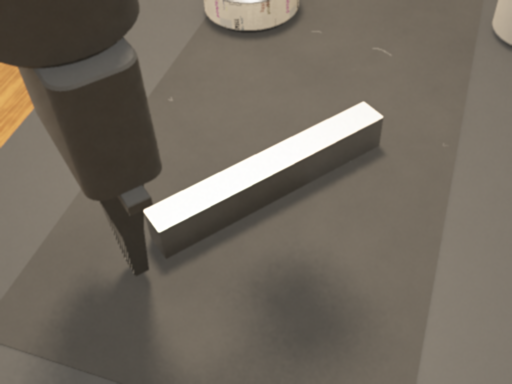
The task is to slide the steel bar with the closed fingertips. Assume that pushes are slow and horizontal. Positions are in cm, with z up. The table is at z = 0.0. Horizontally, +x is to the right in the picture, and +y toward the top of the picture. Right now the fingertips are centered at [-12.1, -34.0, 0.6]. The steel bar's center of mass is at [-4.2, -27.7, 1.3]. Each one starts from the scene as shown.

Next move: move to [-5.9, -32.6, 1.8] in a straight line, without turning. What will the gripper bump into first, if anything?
The steel bar

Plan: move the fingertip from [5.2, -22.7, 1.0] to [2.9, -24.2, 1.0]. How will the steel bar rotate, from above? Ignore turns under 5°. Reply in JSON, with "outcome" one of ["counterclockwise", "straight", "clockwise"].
{"outcome": "straight"}

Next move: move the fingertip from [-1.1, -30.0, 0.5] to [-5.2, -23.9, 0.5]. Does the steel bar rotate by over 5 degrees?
Yes
